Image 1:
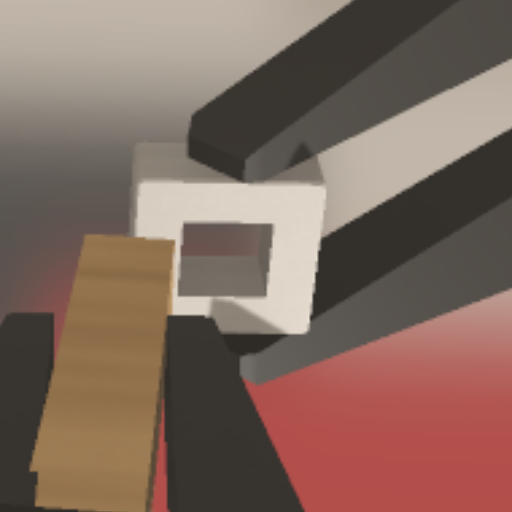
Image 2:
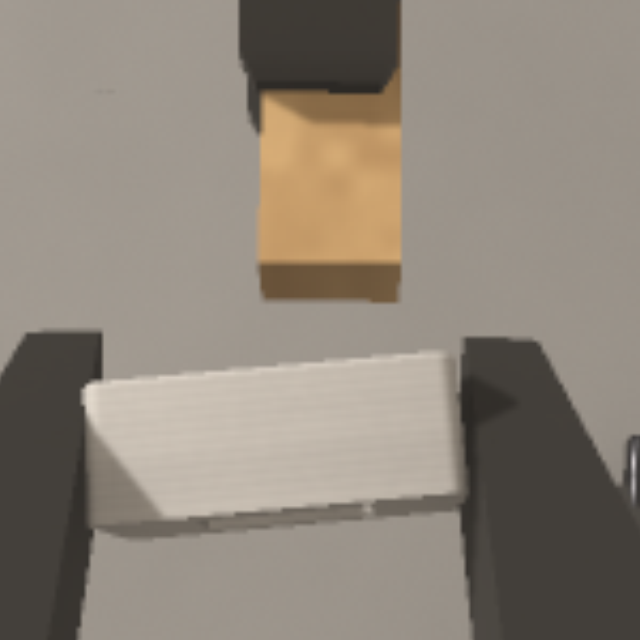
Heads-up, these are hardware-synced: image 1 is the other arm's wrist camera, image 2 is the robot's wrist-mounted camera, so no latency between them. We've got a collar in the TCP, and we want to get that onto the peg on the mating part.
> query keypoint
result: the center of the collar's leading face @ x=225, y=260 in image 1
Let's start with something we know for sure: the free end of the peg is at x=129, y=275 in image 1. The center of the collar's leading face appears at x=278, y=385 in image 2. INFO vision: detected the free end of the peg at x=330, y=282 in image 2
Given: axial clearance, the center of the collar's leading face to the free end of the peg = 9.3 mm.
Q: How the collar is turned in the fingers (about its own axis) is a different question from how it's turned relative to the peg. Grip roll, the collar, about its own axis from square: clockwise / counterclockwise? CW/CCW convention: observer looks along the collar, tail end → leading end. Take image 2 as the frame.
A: Counterclockwise
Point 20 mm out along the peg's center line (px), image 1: x=144, y=185
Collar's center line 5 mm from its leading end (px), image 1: x=220, y=234

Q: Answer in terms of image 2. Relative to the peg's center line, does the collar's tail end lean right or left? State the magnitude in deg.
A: Right, 5°

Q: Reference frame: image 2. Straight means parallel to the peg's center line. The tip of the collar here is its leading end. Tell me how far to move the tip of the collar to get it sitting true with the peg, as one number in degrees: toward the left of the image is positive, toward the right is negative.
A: -5°
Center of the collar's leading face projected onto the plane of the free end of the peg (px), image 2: x=281, y=237

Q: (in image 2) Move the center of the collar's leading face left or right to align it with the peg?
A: Right

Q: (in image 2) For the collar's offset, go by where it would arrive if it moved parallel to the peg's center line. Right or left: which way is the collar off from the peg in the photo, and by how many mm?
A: Left, 3.2 mm

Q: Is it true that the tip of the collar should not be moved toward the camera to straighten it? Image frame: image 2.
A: Yes
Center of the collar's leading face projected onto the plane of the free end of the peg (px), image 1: x=223, y=306
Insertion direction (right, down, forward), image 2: [0.01, -0.87, 0.49]
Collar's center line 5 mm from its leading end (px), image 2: x=283, y=471

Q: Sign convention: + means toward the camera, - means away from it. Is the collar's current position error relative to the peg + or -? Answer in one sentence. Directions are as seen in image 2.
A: The error is +.

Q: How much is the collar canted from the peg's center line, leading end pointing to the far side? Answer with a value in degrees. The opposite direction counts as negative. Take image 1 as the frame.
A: 5

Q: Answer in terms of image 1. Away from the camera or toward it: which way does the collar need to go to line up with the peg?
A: toward

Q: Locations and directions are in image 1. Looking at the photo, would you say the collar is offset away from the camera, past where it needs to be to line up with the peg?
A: Yes
